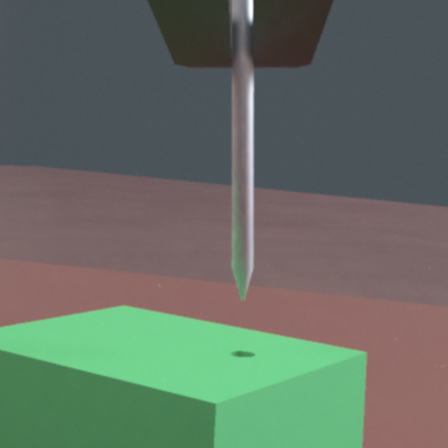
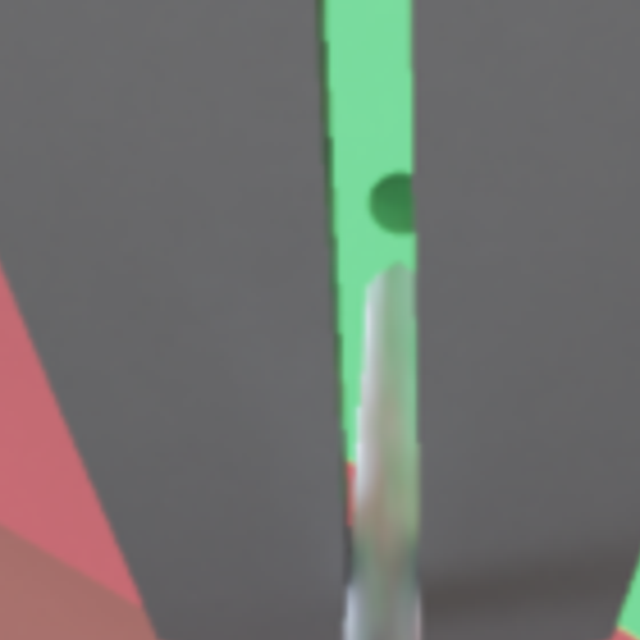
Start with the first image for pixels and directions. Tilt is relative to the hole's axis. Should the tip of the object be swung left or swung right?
It should be swung left.
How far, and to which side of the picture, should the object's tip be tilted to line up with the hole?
3° to the left
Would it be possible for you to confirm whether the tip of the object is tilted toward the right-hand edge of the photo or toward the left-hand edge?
It is tilted toward the right-hand edge.
